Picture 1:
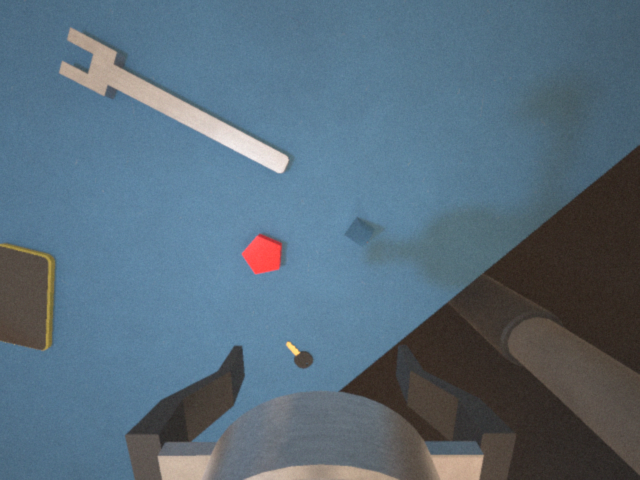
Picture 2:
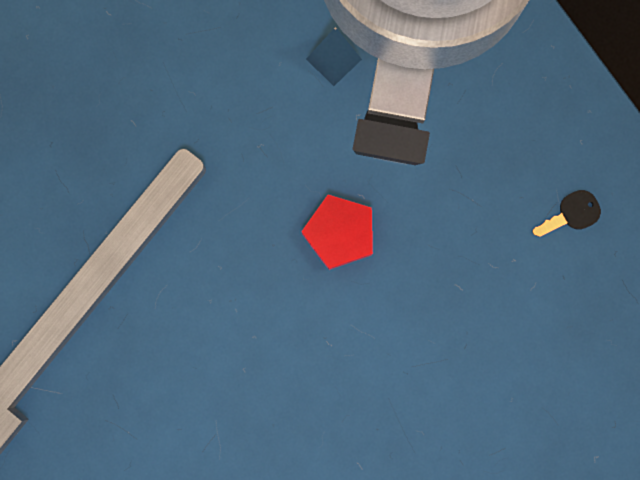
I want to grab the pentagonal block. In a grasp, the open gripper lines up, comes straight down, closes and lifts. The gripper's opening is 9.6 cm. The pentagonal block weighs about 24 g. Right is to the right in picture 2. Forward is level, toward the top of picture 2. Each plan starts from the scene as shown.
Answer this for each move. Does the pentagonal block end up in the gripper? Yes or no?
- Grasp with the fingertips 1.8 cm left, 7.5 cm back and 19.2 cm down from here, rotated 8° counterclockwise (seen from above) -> Yes
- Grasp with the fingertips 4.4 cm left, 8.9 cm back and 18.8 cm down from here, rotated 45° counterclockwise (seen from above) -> Yes
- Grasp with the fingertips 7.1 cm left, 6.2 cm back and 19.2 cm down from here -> No
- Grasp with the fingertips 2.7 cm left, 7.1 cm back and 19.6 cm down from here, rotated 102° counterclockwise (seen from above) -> Yes
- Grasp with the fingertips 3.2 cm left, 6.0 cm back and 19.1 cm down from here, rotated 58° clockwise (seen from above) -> Yes
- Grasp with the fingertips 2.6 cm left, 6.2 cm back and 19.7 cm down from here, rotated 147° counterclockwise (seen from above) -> Yes
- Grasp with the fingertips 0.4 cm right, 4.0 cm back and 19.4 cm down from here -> No
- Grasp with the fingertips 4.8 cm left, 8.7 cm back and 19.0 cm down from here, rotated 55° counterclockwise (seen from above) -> Yes
